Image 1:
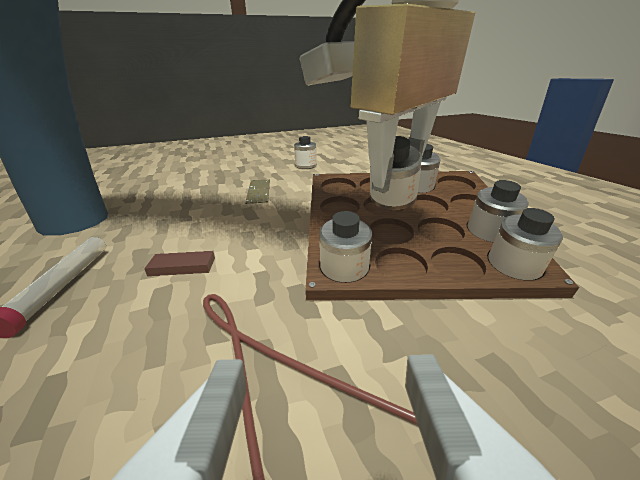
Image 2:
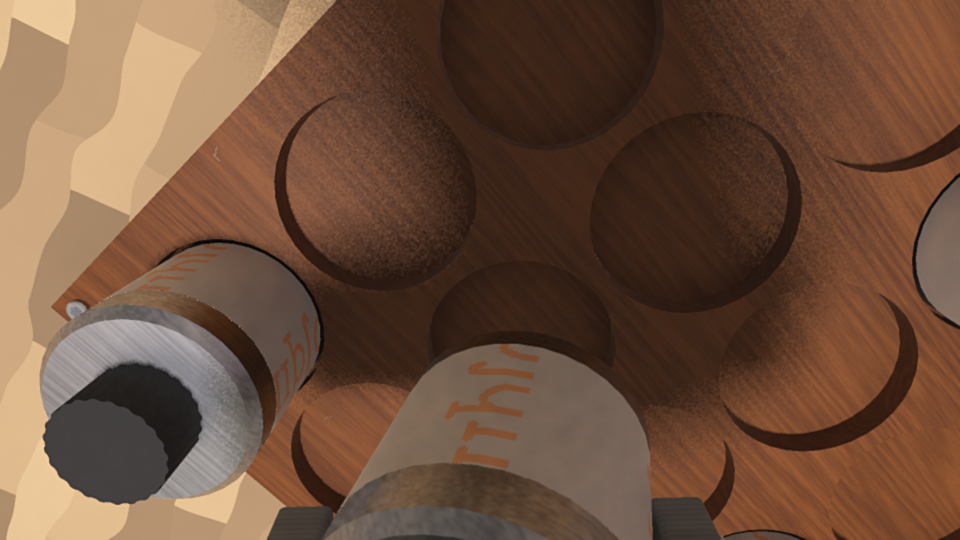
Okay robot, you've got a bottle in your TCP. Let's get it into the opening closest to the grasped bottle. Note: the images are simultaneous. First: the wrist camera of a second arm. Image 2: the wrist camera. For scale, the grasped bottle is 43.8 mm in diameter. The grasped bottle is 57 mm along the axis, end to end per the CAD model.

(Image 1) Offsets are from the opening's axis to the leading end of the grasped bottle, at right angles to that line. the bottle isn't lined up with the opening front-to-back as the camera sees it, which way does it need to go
forward, toward the camera
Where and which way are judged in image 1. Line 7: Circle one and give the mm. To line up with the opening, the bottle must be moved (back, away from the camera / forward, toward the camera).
Forward, toward the camera, 2.0 mm
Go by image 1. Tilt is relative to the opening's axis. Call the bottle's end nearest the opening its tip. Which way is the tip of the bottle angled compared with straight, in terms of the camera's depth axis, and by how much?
Away from the camera, 10.0°
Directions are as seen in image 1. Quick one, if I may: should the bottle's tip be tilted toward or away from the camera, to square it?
Toward
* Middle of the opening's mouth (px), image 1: (391, 230)
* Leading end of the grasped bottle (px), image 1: (393, 196)
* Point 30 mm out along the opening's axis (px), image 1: (394, 205)
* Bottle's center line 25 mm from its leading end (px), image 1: (394, 175)
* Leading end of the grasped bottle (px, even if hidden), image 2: (526, 431)
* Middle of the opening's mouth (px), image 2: (520, 349)
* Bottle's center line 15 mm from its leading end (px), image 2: (510, 488)
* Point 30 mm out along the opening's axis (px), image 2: (521, 420)
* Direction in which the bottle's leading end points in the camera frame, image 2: [0.23, -0.37, 0.90]
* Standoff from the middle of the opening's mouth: 38.4 mm
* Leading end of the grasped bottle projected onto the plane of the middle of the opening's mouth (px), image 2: (523, 337)
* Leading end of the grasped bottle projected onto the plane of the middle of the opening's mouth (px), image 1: (388, 229)
